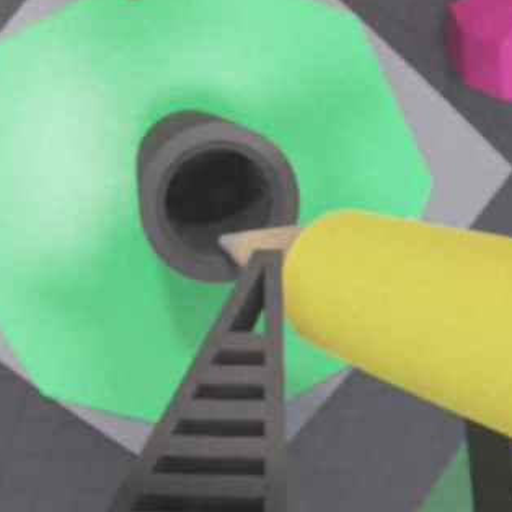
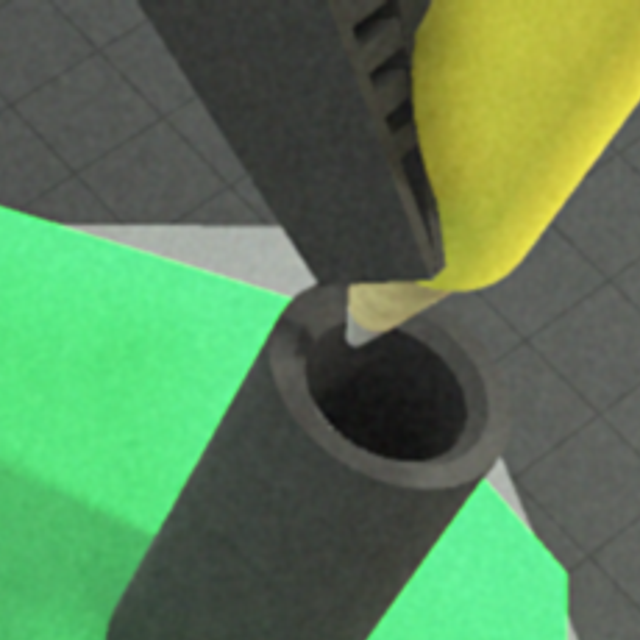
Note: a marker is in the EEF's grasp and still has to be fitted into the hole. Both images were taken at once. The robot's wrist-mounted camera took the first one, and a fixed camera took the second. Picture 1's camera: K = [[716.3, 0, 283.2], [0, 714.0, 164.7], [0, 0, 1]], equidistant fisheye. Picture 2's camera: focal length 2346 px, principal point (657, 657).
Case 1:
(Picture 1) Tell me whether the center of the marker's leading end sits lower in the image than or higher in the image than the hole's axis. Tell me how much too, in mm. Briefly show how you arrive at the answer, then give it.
Leading end at (224, 240), hole at (220, 204)
Gap along the axis ≈ 2.1 mm
Pushed straight in, it lands at (222, 237)
Its miss has a component of 33.4 px toward the bottom of the picture
Scale that way ≈ 5.71 px/mm
Offset = 33.4 / 5.71 = 5.8 mm
Answer: lower, 5.8 mm
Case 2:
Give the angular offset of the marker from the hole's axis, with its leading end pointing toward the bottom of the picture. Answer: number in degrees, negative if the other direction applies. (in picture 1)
+2
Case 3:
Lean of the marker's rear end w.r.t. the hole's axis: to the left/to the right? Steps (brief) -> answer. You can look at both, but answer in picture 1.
Leading end at (224, 240)
50 mm back along its center line: (424, 306)
If it were straight, that would be at (289, 346)
The difference has a component of 142.4 px to the right
At about 8.96 px/mm, that's 142.4 / 8.96 = 15.9 mm
Its rear end leans asin(15.9 / 50) = 19° that way, so its leading end points to the left
Answer: right
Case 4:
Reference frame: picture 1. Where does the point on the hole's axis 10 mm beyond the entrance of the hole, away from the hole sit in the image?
(228, 215)
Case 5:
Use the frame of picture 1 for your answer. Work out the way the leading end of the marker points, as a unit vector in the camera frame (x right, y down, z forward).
[-0.51, -0.06, 0.86]
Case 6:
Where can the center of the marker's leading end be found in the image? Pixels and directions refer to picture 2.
(355, 338)
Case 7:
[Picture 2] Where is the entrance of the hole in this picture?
(393, 381)
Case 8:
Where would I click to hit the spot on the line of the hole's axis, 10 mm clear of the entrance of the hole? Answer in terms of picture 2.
(429, 324)
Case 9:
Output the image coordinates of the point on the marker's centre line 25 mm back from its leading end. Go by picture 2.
(416, 240)
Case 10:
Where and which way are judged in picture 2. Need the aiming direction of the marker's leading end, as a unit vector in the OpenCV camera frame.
[-0.35, 0.26, 0.90]
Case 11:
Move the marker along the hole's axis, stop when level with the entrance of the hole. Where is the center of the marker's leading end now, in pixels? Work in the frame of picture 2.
(347, 350)
